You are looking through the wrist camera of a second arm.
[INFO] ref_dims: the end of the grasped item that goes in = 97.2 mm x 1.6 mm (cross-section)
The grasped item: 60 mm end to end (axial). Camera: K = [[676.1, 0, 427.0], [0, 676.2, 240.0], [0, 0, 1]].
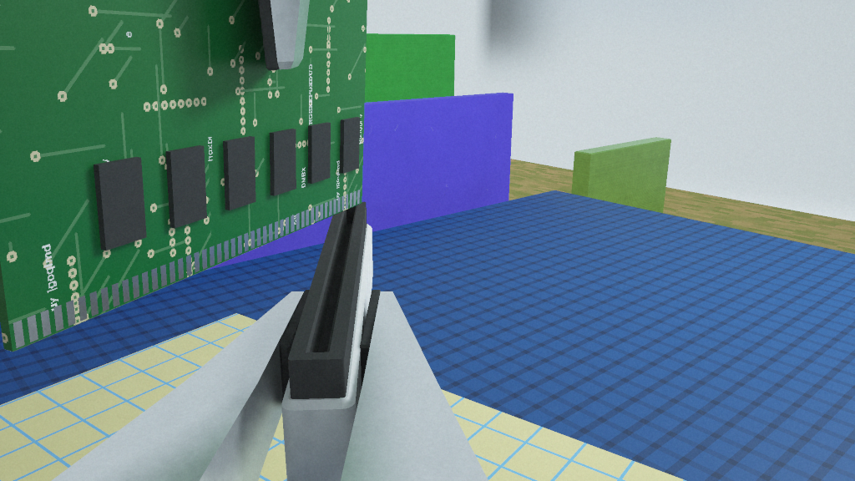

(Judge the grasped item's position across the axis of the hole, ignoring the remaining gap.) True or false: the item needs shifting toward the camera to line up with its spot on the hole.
False
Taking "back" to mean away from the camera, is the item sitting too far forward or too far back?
too far forward
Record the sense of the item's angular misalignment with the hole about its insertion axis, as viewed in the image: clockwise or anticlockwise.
clockwise
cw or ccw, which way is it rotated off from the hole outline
cw
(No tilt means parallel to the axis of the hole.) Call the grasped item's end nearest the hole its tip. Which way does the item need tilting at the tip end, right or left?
Right
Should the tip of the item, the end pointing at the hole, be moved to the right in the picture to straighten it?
Yes
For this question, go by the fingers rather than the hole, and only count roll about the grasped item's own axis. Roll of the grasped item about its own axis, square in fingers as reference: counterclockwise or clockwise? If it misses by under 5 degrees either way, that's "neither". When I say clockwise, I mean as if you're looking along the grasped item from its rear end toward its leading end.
clockwise
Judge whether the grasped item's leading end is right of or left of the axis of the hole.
left
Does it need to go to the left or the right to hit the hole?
right
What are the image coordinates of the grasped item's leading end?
[241, 253]
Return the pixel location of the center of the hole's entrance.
[339, 255]
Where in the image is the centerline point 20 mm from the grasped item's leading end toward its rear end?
[238, 151]
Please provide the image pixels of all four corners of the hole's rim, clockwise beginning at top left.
[345, 205], [355, 205], [327, 347], [309, 347]
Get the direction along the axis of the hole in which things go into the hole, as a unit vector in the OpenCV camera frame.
[0.00, 0.96, 0.29]
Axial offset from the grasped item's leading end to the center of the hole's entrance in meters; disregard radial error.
0.009 m
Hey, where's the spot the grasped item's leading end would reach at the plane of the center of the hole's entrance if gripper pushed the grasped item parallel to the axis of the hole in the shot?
[244, 294]
